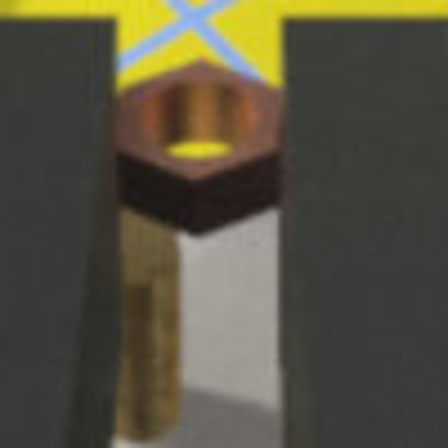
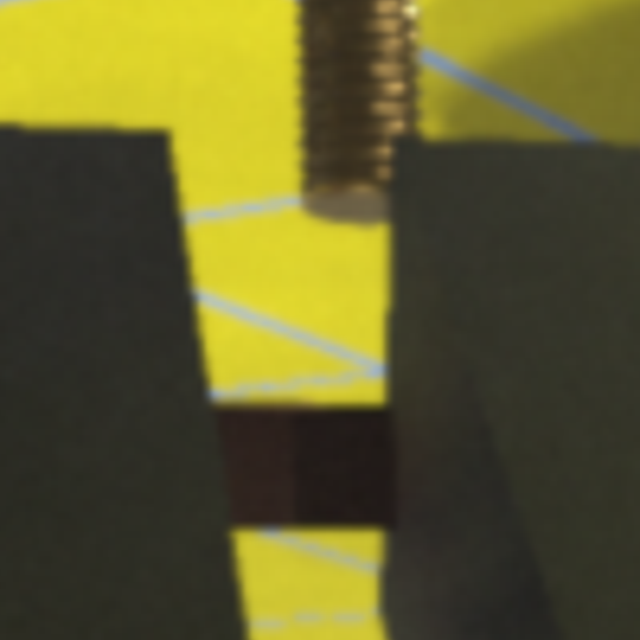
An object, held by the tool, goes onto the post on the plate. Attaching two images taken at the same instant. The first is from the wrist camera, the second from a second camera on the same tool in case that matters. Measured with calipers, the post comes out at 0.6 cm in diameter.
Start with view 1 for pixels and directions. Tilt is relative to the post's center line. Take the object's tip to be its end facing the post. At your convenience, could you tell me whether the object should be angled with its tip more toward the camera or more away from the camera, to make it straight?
Away
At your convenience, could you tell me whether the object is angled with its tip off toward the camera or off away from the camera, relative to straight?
Toward
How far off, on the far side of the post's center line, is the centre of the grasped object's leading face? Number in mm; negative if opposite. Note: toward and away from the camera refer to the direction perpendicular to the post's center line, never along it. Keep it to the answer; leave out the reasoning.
-1.3
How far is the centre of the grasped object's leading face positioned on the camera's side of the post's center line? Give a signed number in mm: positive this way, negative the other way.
1.3
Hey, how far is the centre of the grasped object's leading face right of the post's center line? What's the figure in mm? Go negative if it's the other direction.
4.1
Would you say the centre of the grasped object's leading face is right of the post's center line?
yes
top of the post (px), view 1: [134, 242]
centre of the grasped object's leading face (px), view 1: [200, 180]
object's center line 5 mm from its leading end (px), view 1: [198, 118]
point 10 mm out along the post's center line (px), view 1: [132, 152]
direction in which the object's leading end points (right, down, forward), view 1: [0.02, 0.75, 0.66]
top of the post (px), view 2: [362, 209]
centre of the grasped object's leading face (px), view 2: [275, 401]
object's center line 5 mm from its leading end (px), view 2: [279, 524]
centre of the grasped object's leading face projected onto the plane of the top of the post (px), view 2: [273, 198]
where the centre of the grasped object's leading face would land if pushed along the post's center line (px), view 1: [199, 259]
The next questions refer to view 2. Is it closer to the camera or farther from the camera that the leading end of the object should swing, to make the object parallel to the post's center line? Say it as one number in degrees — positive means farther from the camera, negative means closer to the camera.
12.9
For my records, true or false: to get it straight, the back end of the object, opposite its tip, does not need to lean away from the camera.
True
